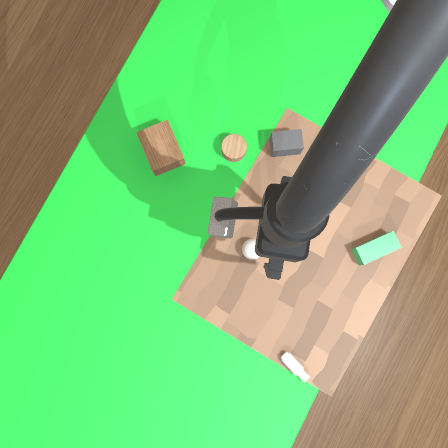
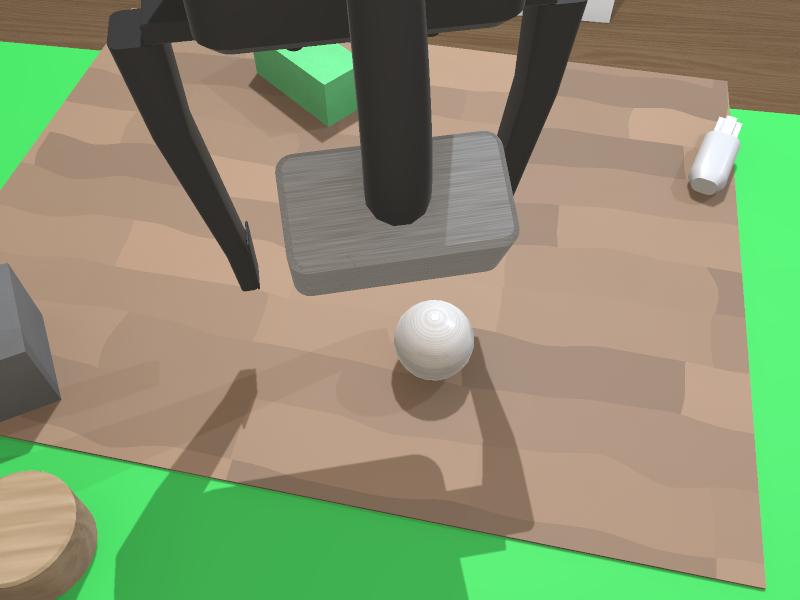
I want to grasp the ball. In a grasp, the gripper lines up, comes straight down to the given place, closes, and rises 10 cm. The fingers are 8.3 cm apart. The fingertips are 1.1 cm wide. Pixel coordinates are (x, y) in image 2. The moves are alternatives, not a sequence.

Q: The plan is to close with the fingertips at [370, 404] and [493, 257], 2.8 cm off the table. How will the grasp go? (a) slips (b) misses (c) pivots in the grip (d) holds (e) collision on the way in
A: a

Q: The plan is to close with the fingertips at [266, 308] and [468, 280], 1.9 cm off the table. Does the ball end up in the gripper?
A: No

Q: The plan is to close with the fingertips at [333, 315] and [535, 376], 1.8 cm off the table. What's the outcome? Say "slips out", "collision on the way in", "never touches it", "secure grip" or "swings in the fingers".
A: secure grip
